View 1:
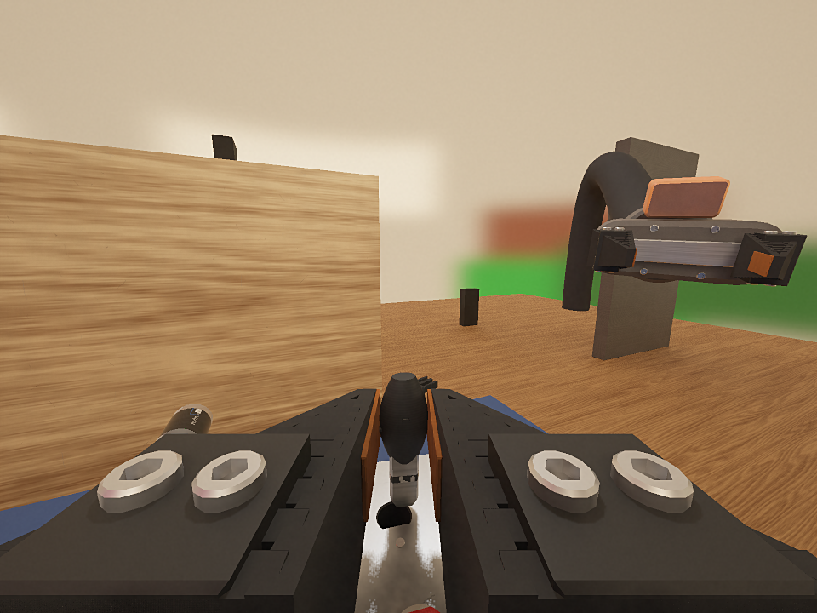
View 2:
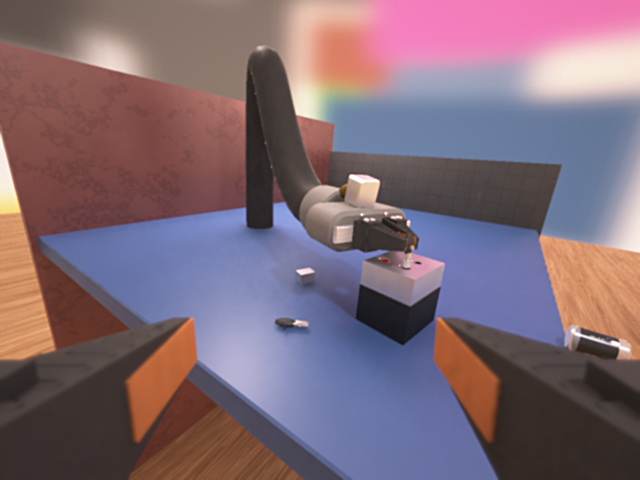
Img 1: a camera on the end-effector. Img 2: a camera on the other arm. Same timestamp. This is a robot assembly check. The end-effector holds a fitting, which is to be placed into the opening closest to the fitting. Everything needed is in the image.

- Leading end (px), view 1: (404, 501)
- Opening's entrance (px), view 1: (394, 515)
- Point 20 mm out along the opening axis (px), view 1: (393, 440)
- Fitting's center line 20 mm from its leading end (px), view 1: (403, 431)
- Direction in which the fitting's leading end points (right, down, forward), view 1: [0.00, 0.96, 0.26]
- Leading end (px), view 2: (406, 267)
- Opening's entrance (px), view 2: (406, 268)
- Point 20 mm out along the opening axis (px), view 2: (409, 248)
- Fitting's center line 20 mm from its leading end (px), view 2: (408, 247)
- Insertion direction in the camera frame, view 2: [-0.07, 0.95, 0.29]
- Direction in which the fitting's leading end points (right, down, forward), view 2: [-0.02, 0.98, 0.22]
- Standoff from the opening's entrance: 1.9 mm
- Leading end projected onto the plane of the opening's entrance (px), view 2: (406, 269)
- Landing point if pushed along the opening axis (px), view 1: (404, 508)
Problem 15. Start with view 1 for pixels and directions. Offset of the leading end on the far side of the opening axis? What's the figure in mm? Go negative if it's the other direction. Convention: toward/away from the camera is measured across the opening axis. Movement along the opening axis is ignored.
+2.1
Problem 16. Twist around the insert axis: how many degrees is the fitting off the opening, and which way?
7°, clockwise
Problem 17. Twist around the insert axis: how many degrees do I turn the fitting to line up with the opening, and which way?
7°, counterclockwise
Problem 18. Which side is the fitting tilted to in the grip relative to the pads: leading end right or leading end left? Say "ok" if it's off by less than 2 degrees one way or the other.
ok
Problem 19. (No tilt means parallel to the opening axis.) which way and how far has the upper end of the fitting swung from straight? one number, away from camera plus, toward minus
-5°
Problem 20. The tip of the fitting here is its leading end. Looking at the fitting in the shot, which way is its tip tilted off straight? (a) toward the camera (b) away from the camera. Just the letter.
b
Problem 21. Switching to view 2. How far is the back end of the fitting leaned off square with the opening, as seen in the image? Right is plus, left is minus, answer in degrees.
-4°
